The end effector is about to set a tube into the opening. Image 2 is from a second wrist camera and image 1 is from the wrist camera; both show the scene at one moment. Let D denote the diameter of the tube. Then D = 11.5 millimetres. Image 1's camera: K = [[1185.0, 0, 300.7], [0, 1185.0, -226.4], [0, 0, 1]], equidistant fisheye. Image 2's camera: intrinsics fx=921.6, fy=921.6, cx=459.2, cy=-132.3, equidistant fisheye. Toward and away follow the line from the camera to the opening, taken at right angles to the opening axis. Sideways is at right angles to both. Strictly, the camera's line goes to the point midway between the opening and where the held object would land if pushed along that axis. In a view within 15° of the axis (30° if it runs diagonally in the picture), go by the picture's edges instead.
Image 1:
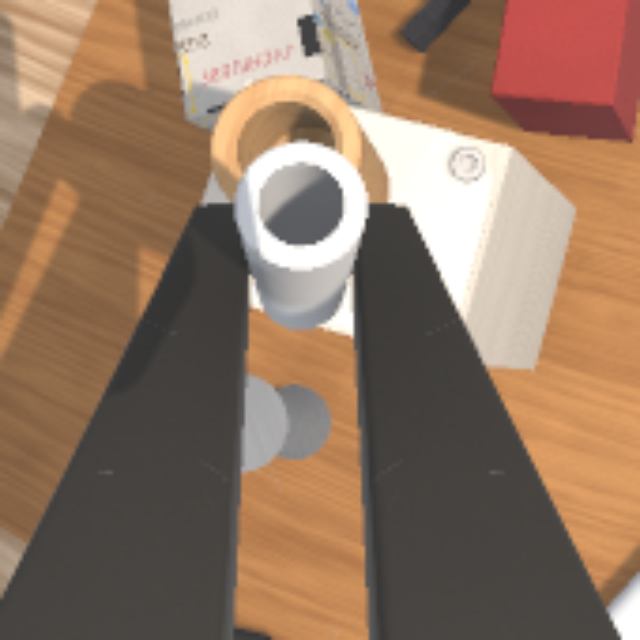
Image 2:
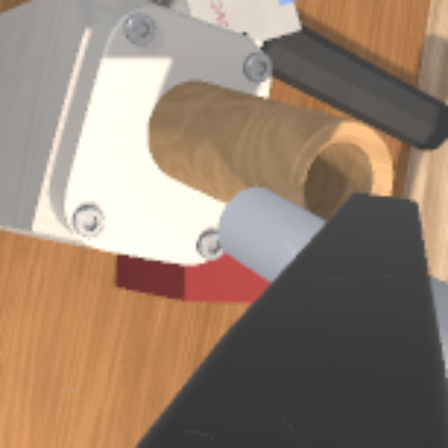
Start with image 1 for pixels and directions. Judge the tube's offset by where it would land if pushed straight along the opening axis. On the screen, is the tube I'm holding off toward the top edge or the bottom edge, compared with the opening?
bottom
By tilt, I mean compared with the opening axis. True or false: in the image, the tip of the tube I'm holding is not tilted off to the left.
False
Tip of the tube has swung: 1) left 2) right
1
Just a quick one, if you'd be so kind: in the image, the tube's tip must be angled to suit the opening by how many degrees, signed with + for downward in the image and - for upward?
-5°
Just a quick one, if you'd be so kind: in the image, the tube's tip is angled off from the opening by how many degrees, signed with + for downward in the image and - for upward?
+5°
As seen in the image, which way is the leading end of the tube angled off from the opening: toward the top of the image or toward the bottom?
bottom
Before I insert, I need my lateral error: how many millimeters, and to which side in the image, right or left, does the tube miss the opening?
2.8 mm, right
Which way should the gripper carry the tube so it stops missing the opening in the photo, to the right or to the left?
It should carry it to the left.
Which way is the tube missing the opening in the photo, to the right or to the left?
It's missing it to the right.
